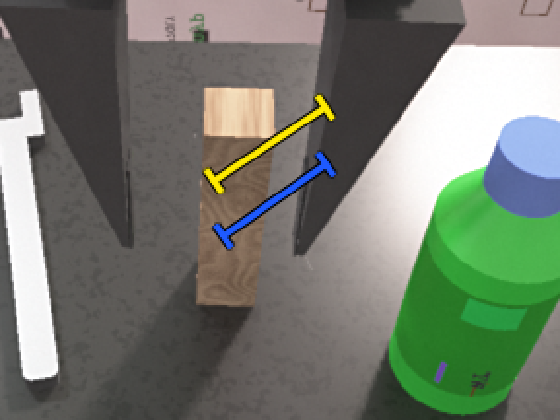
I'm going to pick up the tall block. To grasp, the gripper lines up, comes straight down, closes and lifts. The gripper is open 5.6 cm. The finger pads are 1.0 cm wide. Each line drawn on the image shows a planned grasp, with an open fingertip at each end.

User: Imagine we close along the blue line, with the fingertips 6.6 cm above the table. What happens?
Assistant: It slips out of the fingers as they lift.
